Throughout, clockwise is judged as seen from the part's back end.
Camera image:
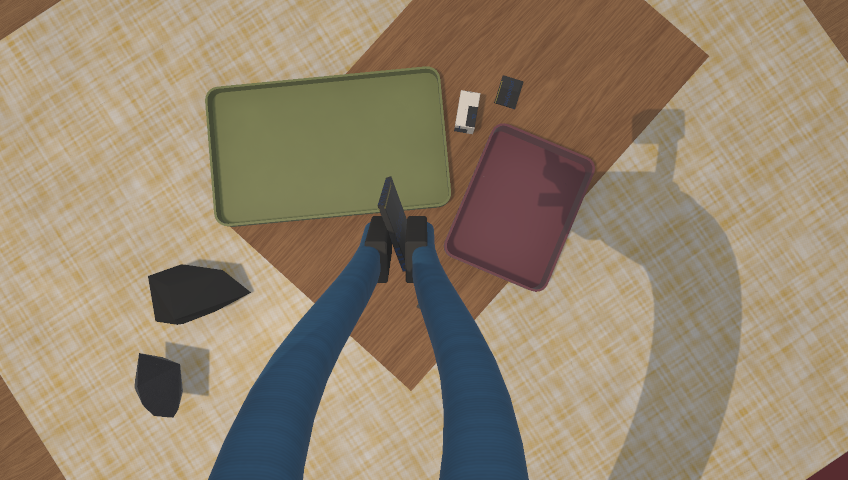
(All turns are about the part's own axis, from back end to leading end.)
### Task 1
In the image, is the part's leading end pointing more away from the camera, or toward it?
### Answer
away

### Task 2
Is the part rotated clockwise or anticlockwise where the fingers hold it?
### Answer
anticlockwise
